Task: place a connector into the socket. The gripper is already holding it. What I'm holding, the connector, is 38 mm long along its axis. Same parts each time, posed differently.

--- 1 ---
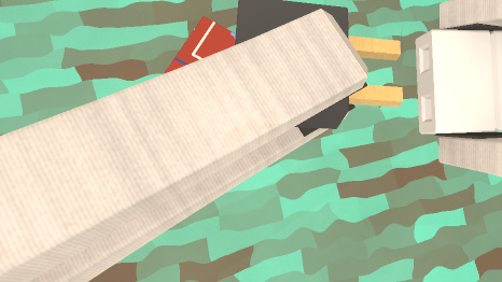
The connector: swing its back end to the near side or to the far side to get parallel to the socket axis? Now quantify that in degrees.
0°
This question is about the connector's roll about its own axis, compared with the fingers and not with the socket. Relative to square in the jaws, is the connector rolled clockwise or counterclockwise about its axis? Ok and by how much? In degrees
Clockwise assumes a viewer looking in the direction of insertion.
0°
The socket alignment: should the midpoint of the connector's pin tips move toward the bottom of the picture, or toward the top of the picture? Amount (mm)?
2.4 mm down
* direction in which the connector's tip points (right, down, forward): [0.97, 0.07, 0.24]

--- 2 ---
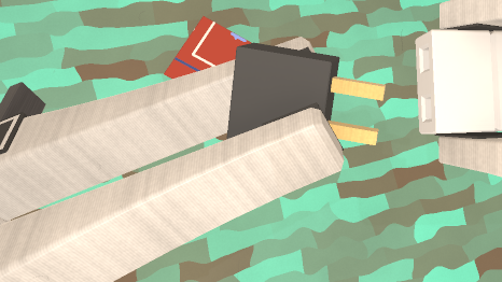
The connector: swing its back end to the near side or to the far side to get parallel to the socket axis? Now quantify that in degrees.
18° to the near side
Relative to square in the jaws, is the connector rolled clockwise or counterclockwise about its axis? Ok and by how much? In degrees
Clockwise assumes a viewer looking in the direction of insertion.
28° counterclockwise
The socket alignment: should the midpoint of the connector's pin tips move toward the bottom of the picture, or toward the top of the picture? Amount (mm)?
7.7 mm up
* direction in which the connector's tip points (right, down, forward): [0.98, 0.17, -0.07]

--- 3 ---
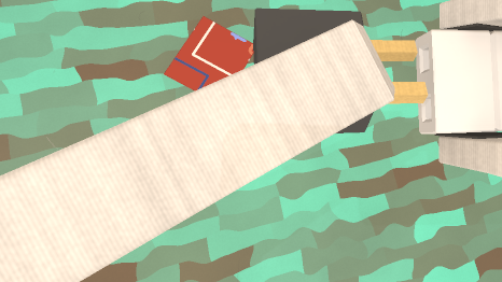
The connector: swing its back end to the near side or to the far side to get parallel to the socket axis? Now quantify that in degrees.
1° to the far side
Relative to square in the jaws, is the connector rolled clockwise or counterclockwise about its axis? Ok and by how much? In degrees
28° counterclockwise
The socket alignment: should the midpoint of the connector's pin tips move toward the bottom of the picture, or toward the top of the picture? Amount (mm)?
3.0 mm down
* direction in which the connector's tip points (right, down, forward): [0.96, -0.01, 0.26]

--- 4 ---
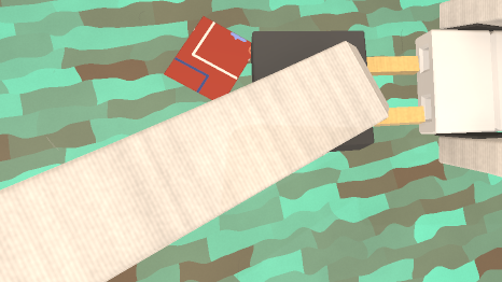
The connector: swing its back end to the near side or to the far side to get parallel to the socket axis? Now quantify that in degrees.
1° to the far side
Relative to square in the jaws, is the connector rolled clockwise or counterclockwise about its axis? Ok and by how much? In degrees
0°
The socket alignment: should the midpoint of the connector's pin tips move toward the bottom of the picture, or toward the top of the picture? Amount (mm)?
1.5 mm up
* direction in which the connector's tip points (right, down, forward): [0.97, -0.04, 0.26]

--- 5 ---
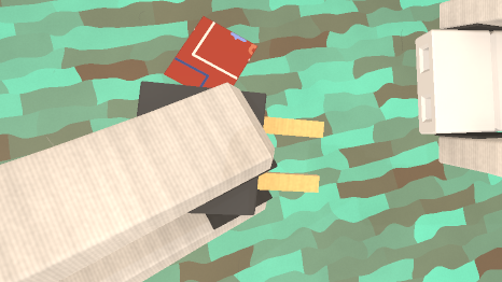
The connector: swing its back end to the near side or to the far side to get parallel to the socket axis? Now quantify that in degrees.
3° to the far side
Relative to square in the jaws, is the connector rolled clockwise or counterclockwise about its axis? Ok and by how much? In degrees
25° clockwise
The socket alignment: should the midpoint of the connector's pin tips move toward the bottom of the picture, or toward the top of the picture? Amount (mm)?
16.3 mm up
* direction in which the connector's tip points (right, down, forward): [0.95, 0.10, 0.29]

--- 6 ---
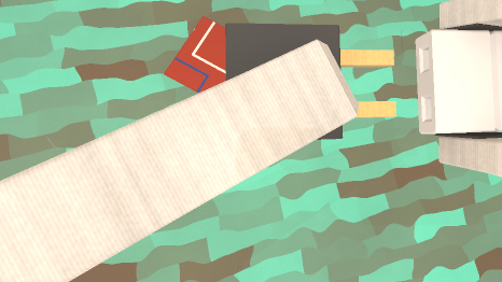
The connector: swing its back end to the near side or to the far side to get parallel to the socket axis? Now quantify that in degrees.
0°
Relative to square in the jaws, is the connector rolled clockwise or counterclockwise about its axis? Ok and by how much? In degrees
0°
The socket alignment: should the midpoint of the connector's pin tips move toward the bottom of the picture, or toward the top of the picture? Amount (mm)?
0.0 mm
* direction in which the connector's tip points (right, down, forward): [0.97, -0.01, 0.25]

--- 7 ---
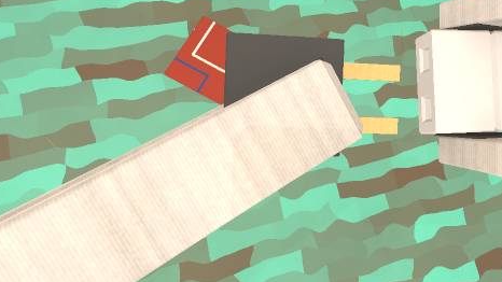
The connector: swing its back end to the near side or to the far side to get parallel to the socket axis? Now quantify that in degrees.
3° to the near side
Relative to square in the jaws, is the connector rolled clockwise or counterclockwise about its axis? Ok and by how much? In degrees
0°
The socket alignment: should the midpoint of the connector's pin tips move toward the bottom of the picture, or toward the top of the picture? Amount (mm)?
3.7 mm up
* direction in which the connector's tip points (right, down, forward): [0.98, 0.04, 0.20]

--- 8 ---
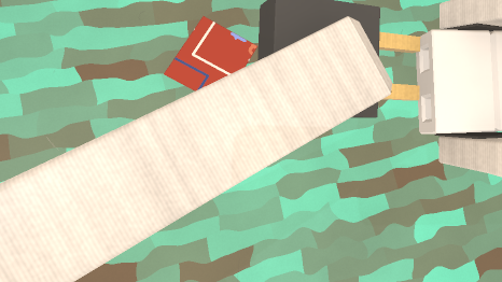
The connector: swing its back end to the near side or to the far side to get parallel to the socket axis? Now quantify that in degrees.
12° to the far side
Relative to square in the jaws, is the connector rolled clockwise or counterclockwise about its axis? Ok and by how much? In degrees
1° counterclockwise
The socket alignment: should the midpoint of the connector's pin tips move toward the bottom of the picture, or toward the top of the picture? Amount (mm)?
3.5 mm down
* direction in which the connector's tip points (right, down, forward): [0.89, 0.06, 0.45]
